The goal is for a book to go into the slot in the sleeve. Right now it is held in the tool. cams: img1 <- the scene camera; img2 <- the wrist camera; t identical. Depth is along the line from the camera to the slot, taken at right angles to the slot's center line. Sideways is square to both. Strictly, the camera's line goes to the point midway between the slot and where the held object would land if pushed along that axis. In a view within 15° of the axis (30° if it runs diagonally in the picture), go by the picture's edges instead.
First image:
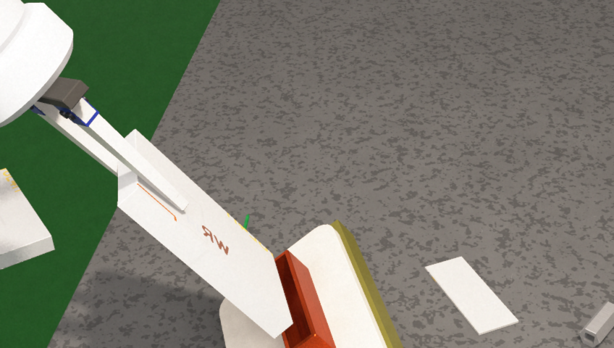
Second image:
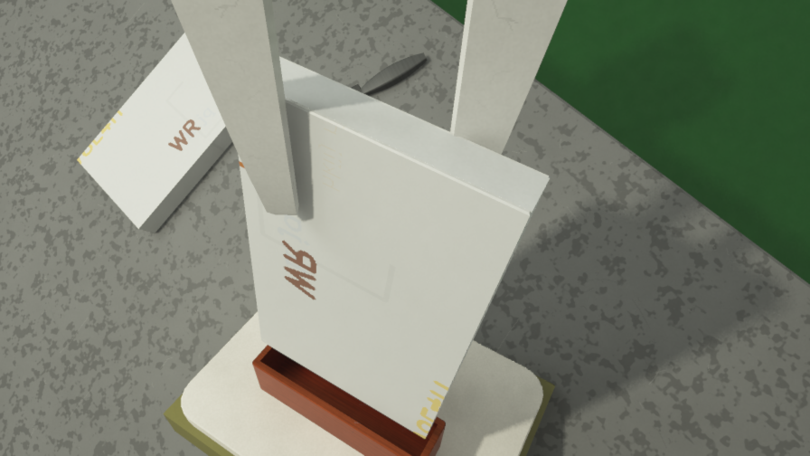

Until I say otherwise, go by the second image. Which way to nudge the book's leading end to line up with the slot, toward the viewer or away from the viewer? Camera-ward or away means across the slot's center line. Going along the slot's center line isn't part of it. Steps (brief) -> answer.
The second image: tip at x=349, y=373, slot at x=345, y=391
The first image: tip at x=273, y=294, slot at x=287, y=298
Let g be the gap along the axis, d the offset away from the second image's camera, and s the offset to the right in the second image
s ≈ 2.0 mm
In the second image it looks 6.4 mm out along the axis: 0.44 g + 0.9 d - 0.01 s = 6.4
In the first image it looks 7.9 mm out along the axis: 0.8 g - 0.19 d + 0.57 s = 7.9
Solving: g = 9.1 mm, d = 2.7 mm
Final answer: Toward
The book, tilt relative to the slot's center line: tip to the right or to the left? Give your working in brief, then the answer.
Tip at x=349, y=373
50 mm back along its center line: x=359, y=302
If it were straight, that would be at x=344, y=298
The difference has a component of 14.4 px to the right
At about 3.17 px/mm, that's 14.4 / 3.17 = 4.5 mm
Its back end leans asin(4.5 / 50) = 5° that way, so its tip points to the left
Final answer: Left
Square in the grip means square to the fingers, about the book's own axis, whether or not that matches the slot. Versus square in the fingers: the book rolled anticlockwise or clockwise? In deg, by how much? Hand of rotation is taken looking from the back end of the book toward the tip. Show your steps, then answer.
Across its tip, its midline runs from x=272, y=328 to x=433, y=423
Square in the fingers, that would run from x=252, y=367 to x=442, y=379
So it's rolled about 28° clockwise
Final answer: Clockwise, 28°
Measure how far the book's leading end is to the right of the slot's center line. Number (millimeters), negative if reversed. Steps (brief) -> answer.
Tip at x=349, y=373, slot at x=345, y=391
Gap along the axis ≈ 9.2 mm
Pushed straight in, it lands at x=350, y=384
Its miss has a component of 5.0 px to the right
Scale that way ≈ 2.53 px/mm
Offset = 5.0 / 2.53 = 2.0 mm
Final answer: 2.0
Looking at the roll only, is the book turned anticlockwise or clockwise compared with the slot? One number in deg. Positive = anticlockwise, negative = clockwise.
2
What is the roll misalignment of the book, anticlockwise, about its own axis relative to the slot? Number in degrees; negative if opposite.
2
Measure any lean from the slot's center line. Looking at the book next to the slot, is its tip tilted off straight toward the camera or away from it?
Its tip is tilted off away from the camera.
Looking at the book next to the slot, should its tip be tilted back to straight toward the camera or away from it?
Its tip should be tilted back toward the camera.
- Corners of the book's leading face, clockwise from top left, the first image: x=256, y=268, x=272, y=254, x=293, y=323, x=274, y=339
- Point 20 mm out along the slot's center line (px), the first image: x=266, y=280
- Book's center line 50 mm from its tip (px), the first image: x=216, y=243
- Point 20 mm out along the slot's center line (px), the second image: x=343, y=366
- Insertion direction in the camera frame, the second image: [-0.05, 0.69, 0.73]
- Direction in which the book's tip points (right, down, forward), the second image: [-0.14, 0.66, 0.74]
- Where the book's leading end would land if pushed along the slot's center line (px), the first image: x=283, y=302
